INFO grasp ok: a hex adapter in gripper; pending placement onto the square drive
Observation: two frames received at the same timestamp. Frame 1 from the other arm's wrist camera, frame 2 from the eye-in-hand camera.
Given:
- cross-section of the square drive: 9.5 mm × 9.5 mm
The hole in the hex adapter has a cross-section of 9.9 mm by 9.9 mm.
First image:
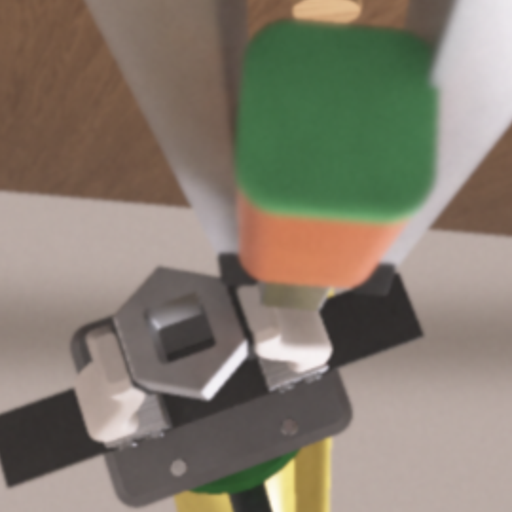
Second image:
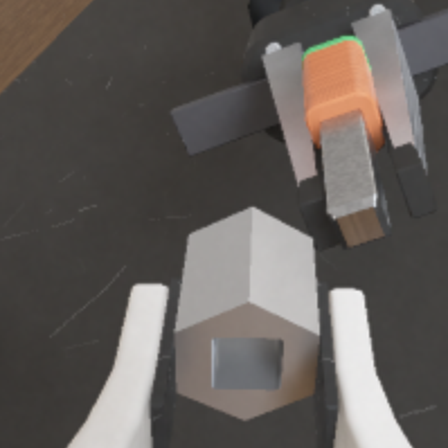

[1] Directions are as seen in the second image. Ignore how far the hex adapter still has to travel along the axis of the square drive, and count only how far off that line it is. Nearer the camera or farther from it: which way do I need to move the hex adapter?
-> Farther from it.
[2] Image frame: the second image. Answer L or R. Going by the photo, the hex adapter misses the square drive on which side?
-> L
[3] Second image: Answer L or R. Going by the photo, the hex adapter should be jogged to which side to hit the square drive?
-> R
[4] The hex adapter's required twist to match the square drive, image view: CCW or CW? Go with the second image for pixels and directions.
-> CCW
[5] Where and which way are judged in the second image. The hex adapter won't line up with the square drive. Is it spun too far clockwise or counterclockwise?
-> It's spun 24.4° too far clockwise.
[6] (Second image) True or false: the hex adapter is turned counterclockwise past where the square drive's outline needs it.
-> False
